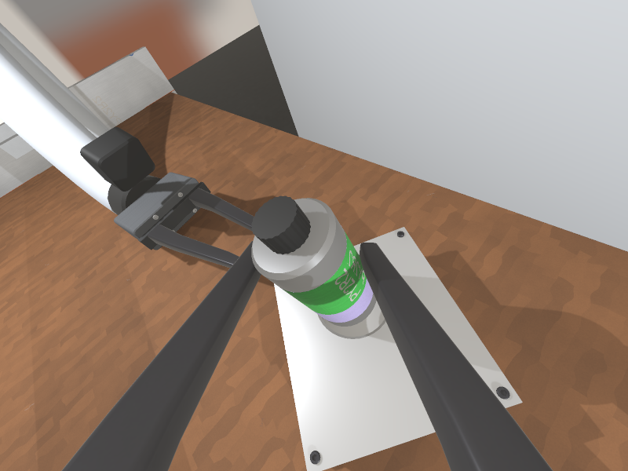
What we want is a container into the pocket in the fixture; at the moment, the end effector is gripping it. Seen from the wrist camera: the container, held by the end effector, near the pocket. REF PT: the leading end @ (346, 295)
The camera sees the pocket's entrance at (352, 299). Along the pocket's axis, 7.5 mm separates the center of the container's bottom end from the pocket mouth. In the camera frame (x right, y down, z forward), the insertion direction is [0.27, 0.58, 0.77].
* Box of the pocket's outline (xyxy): [318, 268, 388, 335]
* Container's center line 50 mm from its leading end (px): (314, 260)
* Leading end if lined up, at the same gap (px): (350, 294)
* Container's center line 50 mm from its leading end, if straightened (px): (329, 254)
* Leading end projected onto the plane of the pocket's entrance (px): (348, 299)

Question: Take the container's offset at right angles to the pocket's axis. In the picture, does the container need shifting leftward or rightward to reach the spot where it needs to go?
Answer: It needs shifting rightward.

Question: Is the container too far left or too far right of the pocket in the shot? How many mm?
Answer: Left, 2.4 mm
